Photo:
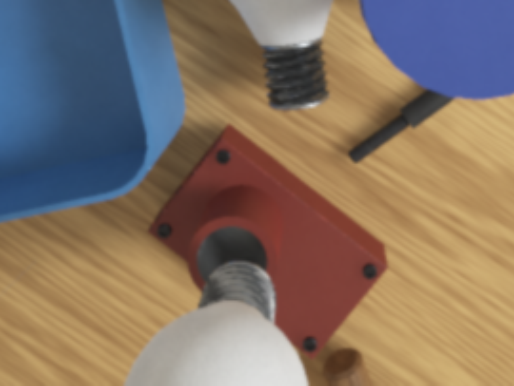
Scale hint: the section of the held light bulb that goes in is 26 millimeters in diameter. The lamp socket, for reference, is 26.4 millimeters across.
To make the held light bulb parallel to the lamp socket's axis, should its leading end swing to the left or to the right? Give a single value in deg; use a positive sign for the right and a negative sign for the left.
+1
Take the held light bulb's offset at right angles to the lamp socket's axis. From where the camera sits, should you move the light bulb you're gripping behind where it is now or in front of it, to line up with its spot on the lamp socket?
In front
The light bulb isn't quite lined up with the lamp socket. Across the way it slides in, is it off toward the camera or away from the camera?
away
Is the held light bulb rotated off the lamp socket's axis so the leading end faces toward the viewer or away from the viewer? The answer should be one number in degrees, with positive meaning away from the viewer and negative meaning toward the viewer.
+3
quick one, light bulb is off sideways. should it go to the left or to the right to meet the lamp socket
to the left
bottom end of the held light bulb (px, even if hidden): (239, 295)
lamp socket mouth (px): (232, 260)
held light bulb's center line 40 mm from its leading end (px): (223, 373)
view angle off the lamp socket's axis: 30°
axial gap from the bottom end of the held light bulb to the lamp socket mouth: 16 mm
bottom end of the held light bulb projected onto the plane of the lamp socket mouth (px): (245, 271)
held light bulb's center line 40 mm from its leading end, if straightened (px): (219, 379)
